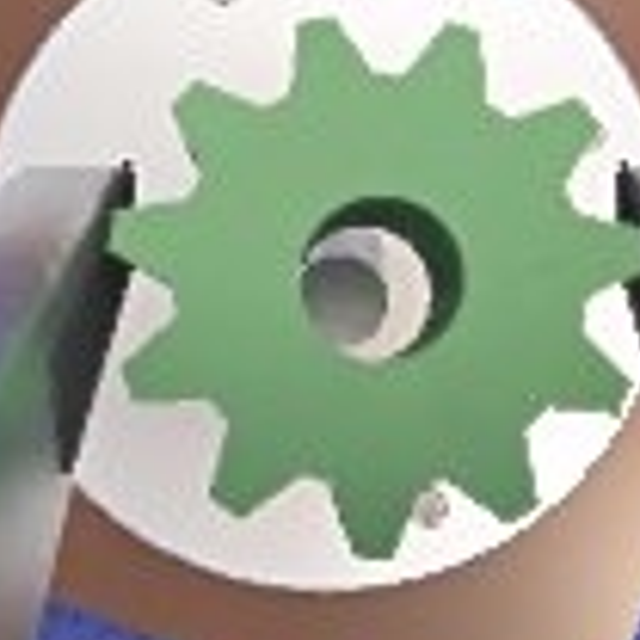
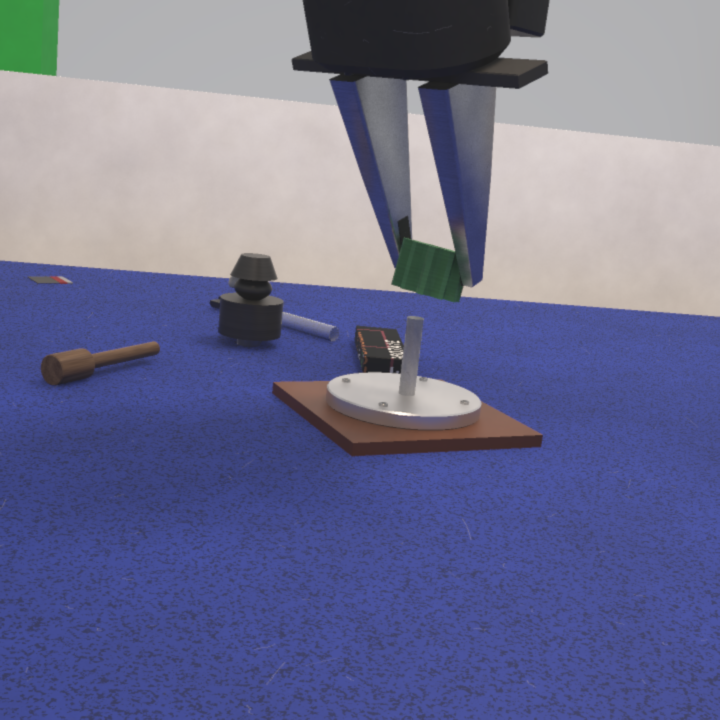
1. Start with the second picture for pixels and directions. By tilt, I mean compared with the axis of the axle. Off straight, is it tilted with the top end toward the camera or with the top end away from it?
Top away

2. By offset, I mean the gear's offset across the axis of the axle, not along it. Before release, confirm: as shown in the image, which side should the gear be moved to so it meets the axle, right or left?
Left

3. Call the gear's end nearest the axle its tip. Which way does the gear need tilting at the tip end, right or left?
Right

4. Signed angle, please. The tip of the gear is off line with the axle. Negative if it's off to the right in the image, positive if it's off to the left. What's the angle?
8.8°
